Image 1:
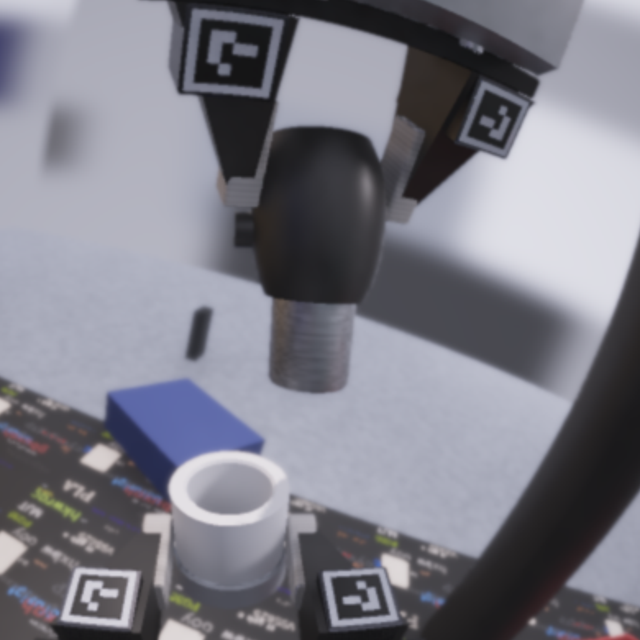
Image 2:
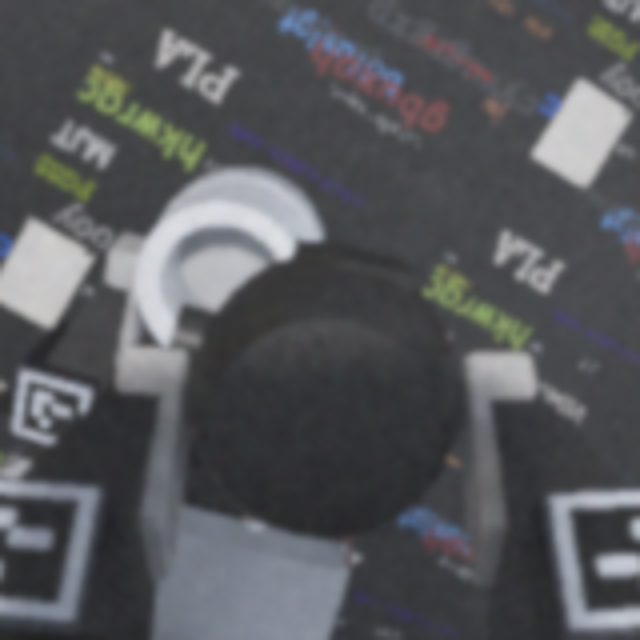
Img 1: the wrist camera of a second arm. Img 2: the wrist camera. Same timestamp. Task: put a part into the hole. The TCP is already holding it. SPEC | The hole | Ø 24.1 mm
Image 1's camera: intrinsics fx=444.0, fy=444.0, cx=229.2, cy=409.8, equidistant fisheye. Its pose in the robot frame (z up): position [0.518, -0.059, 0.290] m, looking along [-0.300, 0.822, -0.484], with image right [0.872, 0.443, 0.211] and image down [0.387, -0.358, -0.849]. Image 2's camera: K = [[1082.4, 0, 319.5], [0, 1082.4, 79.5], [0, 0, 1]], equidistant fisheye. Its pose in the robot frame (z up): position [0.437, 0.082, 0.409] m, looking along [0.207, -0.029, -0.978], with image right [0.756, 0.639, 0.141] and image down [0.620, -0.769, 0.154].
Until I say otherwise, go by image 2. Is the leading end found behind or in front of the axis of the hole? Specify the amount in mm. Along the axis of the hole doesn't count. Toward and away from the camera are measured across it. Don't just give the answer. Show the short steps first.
Image 2: leading end at (326, 319), hole at (220, 287)
Image 1: leading end at (307, 380), hole at (229, 484)
Let g be the gap along the axis, d the offset away from image 2's camera, and s the offset to the right in image 2
s ≈ 19.5 mm
In image 2 it looks -3.7 mm out along the axis: 0.31 g + 0.94 d - 0.15 s = -3.7
In image 1 it looks 26.9 mm out along the axis: 0.79 g - 0.61 d - 0.07 s = 26.9
Solving: g = 28.0 mm, d = -10.1 mm
=> in front, 10.1 mm
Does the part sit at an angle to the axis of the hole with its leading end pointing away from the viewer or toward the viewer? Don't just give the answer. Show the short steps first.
If it were straight, the part would be seen about 18° from end-on
It's seen about 11° from end-on
Its tail end leans 18 - 11 = 7° toward the viewer, so its leading end points away from the viewer
=> away
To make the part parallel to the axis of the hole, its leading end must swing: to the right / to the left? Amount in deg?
right, 1°
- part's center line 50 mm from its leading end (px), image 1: (319, 186)
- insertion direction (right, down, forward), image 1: [0.00, 0.88, 0.47]
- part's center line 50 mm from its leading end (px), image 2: (325, 401)
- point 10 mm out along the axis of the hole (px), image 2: (212, 302)
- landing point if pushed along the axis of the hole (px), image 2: (334, 276)
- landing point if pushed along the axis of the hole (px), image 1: (299, 468)
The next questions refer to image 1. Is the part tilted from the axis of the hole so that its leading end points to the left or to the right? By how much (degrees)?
left, 1°
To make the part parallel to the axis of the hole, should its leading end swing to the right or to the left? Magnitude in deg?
right, 1°
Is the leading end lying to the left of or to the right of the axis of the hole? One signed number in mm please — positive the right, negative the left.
+19.7
